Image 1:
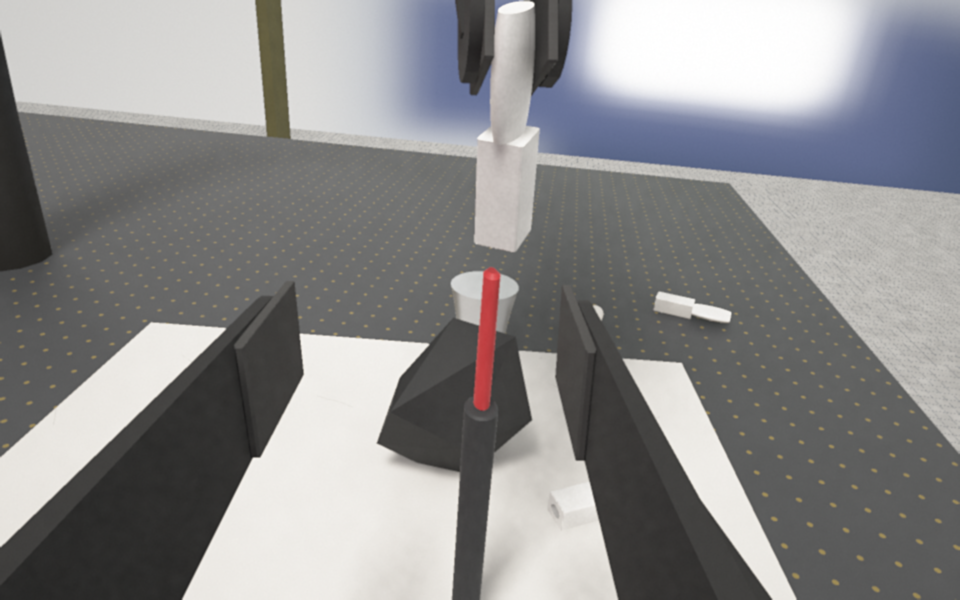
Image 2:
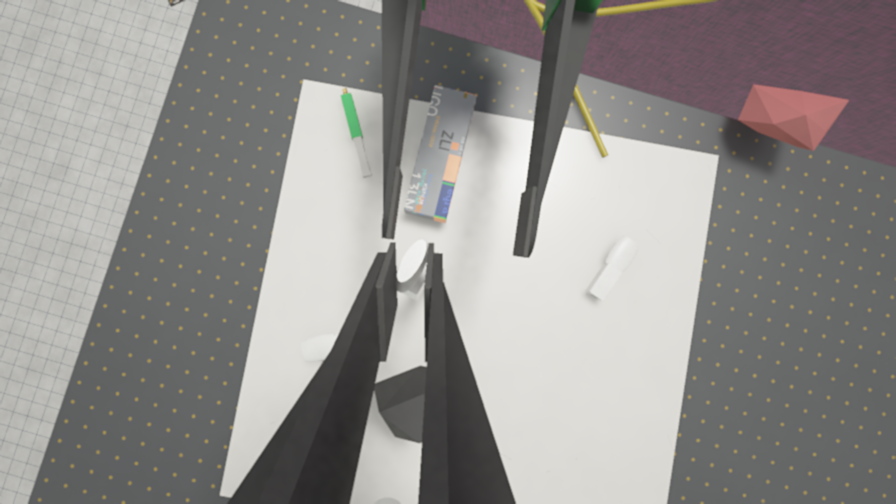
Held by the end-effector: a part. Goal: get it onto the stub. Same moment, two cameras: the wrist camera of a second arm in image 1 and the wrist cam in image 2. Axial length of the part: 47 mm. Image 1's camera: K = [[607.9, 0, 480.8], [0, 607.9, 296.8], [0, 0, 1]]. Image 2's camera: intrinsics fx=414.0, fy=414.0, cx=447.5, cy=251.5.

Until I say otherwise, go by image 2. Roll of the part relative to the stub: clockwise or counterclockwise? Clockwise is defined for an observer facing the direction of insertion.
clockwise
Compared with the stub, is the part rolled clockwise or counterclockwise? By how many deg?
28° clockwise
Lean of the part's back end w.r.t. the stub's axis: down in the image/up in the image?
up
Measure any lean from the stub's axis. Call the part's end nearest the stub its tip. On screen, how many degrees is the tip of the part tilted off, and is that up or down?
9°, down
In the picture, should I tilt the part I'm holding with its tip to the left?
No
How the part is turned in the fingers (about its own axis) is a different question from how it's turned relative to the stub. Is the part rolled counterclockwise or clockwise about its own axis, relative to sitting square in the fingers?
clockwise
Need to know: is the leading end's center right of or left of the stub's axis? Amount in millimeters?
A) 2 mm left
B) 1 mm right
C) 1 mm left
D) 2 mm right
A
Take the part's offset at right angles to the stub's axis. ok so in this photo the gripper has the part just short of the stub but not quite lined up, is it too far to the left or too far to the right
too far to the left
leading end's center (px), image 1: (503, 236)
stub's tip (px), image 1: (492, 270)
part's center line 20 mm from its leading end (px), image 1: (508, 151)
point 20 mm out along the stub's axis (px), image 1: (499, 184)
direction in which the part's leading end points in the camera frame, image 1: [-0.03, 0.82, 0.58]
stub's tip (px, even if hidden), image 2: (419, 280)
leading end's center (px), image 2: (413, 282)
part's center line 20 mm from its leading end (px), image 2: (413, 274)
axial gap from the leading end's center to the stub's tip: 8 mm
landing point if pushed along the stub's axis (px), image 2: (414, 281)
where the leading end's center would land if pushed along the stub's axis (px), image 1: (500, 269)
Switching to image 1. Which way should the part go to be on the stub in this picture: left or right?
left
